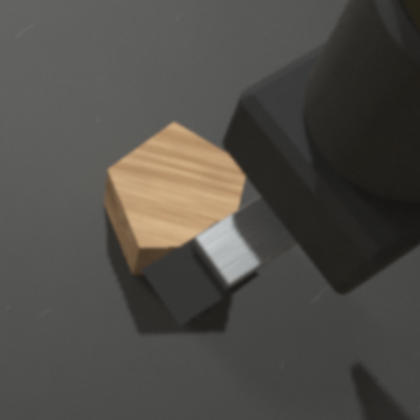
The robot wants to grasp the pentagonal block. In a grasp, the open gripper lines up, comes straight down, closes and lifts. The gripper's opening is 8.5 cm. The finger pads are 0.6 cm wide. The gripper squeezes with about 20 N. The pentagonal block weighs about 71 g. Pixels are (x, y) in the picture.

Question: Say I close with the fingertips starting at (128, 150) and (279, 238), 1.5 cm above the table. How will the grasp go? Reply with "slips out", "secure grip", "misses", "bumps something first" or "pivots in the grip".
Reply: secure grip
